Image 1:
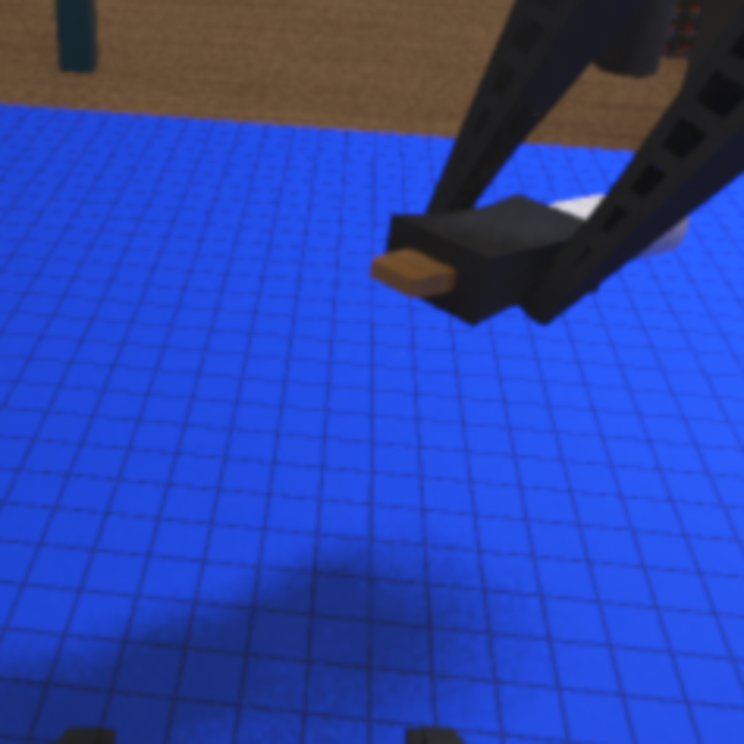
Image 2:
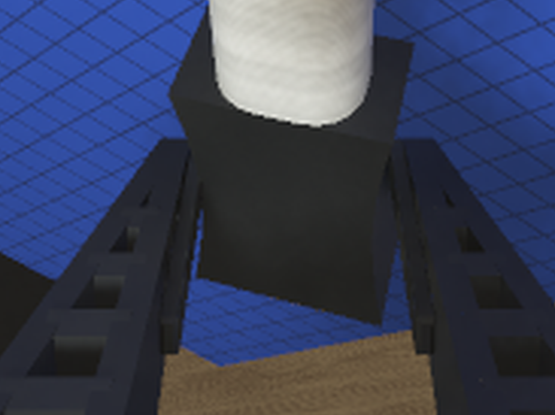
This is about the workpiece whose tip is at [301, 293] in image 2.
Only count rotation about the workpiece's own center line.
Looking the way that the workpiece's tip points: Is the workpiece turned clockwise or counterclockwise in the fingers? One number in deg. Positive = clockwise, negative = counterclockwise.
+15
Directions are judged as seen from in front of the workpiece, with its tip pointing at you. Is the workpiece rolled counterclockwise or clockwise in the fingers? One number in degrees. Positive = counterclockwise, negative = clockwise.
+15
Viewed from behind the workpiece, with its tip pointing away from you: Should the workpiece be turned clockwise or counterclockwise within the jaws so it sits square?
Counterclockwise
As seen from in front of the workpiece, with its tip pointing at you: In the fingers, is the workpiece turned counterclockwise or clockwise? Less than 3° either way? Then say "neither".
Counterclockwise
